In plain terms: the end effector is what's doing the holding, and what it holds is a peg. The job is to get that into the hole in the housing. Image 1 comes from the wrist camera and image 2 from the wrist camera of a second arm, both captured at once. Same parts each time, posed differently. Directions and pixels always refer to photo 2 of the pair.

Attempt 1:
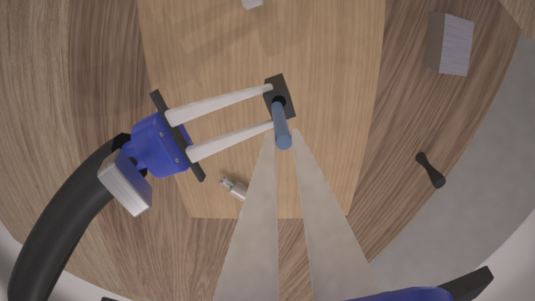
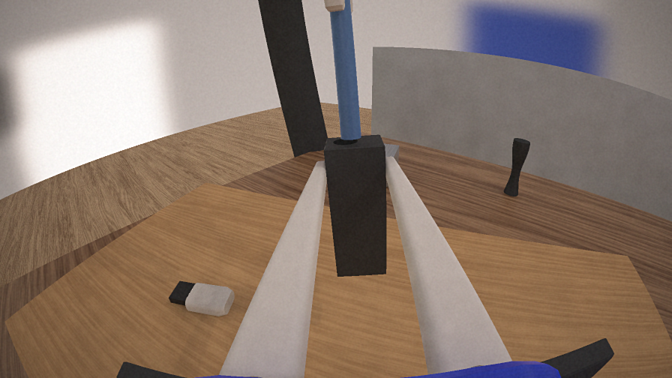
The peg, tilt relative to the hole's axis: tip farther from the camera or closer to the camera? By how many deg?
2° closer
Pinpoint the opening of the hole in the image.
(345, 141)
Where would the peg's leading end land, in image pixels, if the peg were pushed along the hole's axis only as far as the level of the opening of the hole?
(351, 142)

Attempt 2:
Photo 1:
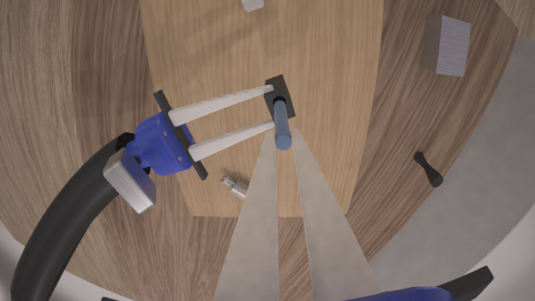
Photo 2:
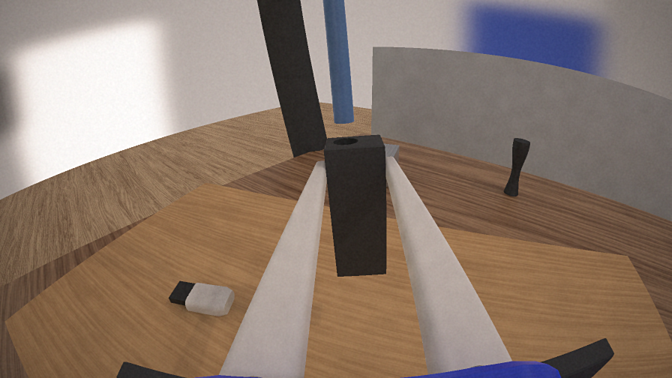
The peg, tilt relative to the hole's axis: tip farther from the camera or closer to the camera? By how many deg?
0°
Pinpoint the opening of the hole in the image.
(345, 141)
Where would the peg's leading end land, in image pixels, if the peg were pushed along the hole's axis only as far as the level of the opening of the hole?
(345, 141)

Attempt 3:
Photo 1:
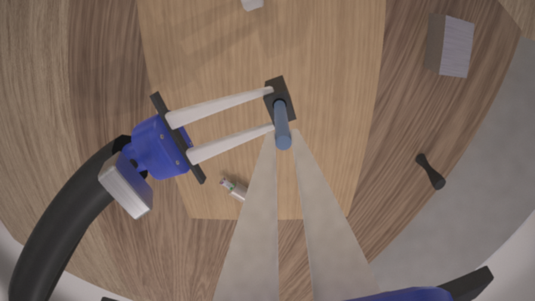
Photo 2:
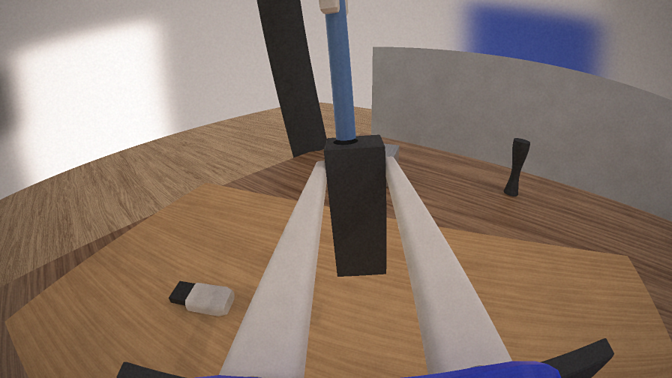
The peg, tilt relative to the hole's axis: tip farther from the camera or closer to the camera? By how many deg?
0°
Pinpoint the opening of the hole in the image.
(345, 141)
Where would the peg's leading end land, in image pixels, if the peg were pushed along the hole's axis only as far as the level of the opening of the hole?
(346, 141)

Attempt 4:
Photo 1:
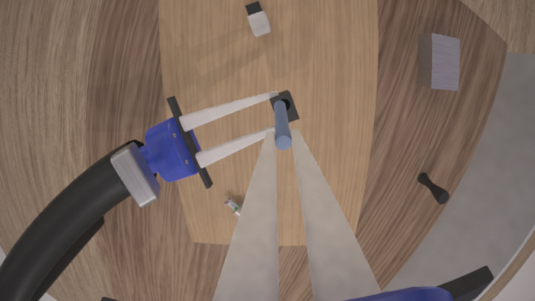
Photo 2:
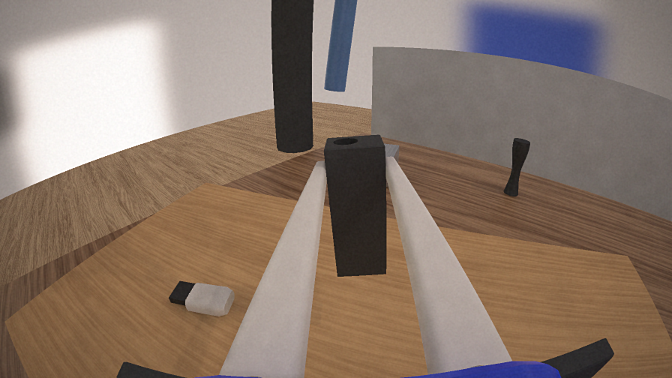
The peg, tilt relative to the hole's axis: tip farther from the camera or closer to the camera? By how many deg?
4° farther
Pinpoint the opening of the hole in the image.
(345, 141)
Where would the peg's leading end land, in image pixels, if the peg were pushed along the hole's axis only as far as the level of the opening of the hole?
(339, 143)

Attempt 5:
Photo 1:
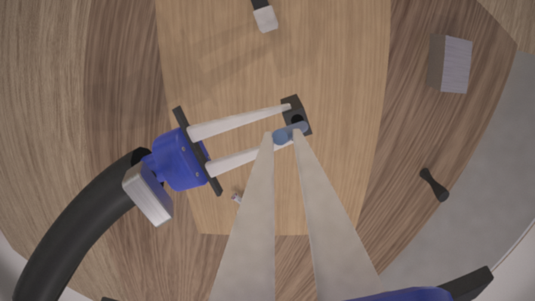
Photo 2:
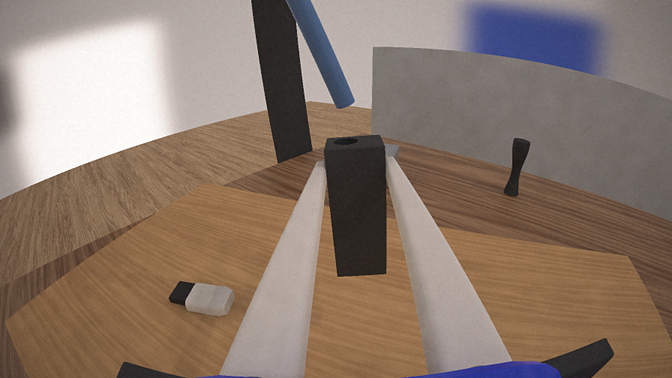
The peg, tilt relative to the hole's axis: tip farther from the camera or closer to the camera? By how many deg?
13° farther
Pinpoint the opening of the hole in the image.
(345, 141)
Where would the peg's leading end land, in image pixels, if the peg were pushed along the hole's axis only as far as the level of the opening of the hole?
(348, 139)
